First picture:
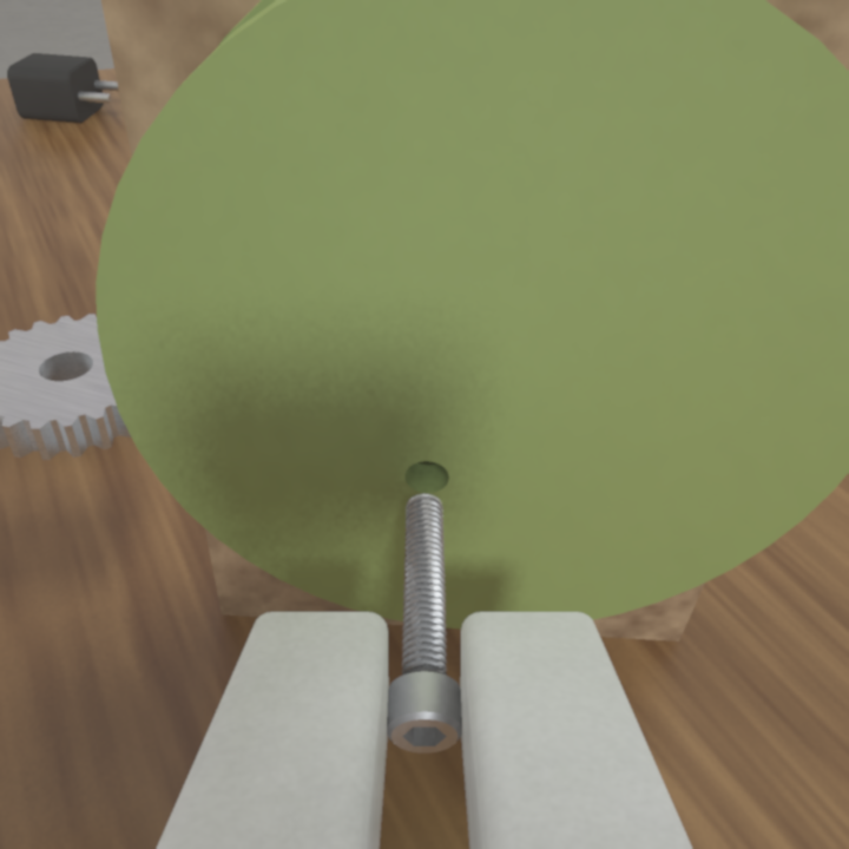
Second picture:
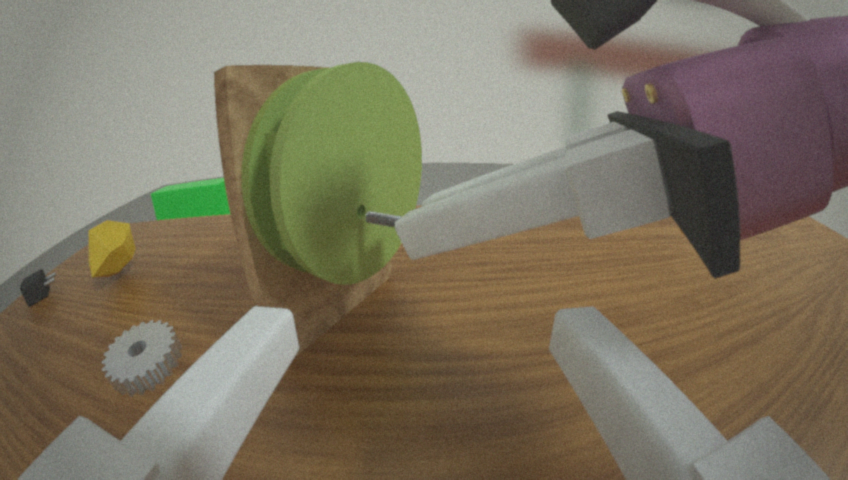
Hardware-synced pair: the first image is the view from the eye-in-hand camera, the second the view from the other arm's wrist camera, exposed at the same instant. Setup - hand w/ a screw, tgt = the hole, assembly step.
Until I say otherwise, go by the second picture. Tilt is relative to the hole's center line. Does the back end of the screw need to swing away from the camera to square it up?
No
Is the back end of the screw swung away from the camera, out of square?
Yes
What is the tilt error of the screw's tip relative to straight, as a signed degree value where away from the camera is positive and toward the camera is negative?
-2°
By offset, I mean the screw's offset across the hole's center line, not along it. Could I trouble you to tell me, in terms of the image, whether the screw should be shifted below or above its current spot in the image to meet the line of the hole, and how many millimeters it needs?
Above, 1.7 mm
